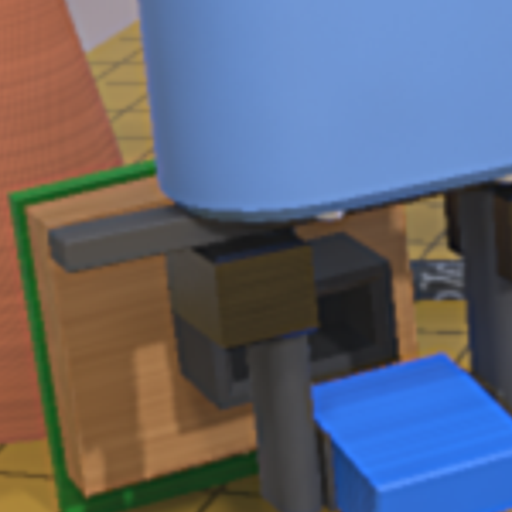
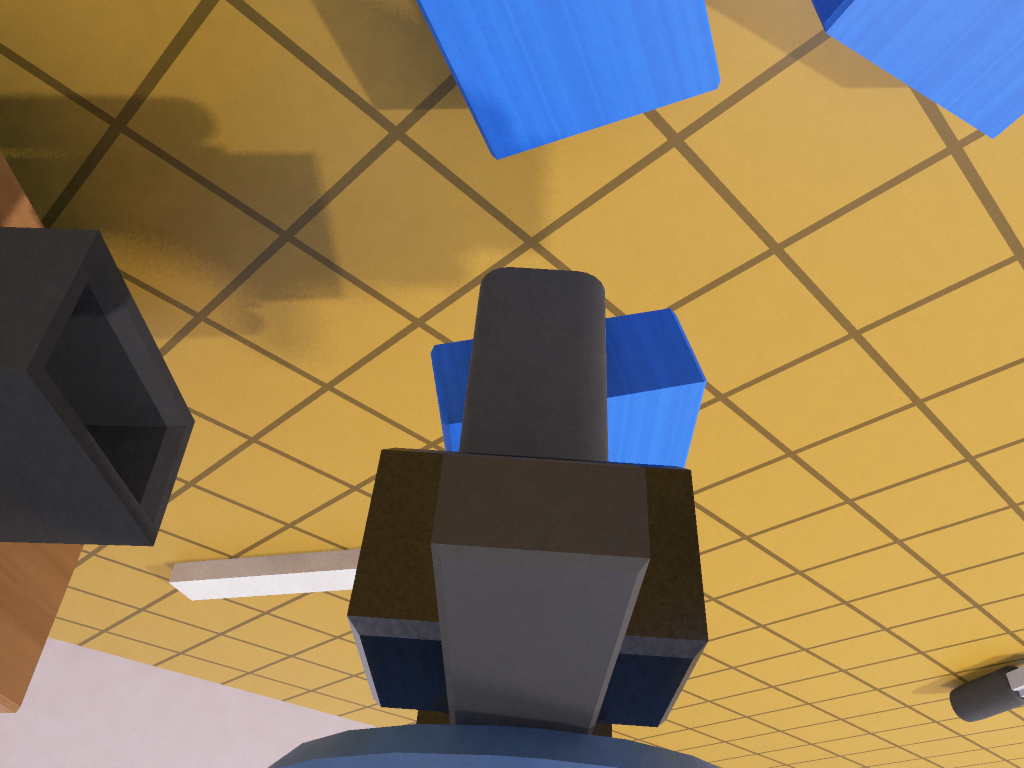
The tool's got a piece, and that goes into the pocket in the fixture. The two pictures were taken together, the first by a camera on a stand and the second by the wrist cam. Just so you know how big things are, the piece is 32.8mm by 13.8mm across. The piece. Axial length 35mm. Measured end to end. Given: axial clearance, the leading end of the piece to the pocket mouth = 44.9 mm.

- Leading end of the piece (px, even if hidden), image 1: (365, 399)
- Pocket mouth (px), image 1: (305, 335)
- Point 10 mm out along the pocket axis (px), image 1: (325, 350)
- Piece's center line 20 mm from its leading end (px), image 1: (416, 454)
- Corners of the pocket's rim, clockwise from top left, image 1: (229, 323), (374, 285), (380, 348), (237, 386)
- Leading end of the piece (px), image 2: (446, 456)
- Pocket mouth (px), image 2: (128, 401)
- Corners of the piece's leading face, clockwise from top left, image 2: (430, 353), (442, 424), (461, 546), (449, 480)
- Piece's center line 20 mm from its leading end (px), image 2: (580, 433)
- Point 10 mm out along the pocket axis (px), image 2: (199, 403)
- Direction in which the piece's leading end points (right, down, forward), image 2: [-0.98, 0.16, -0.10]
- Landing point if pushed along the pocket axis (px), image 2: (137, 447)
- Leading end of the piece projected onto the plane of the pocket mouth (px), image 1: (275, 328)
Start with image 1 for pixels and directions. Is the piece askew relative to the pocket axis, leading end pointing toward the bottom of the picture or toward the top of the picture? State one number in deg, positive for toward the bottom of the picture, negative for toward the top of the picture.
-12
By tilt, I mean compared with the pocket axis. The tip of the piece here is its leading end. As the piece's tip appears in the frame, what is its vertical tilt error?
Tip tilted up
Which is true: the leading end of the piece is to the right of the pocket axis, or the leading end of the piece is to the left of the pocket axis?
Left
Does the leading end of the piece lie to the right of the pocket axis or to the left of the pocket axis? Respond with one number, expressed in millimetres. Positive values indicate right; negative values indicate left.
-7
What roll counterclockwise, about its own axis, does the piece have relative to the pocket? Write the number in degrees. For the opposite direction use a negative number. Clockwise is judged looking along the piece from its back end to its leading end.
-2
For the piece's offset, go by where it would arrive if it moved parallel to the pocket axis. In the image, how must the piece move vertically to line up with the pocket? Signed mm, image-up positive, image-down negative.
-2 mm
